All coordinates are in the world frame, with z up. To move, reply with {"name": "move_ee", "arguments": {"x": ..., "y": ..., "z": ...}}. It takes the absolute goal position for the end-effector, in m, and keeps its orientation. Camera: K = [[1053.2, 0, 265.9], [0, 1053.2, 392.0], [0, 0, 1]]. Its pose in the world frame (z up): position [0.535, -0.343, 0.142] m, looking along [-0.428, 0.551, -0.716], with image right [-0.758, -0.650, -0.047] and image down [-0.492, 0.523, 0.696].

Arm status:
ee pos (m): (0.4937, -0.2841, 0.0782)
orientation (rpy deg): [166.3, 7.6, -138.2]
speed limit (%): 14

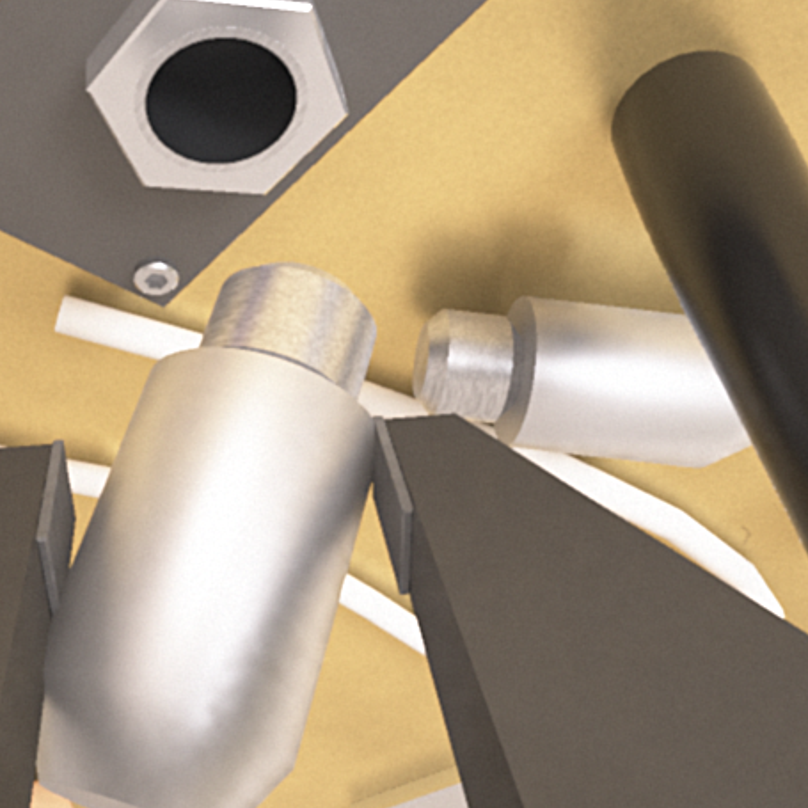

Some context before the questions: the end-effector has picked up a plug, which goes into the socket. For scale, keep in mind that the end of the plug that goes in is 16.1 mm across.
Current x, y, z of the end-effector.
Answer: (0.4937, -0.2841, 0.0782)
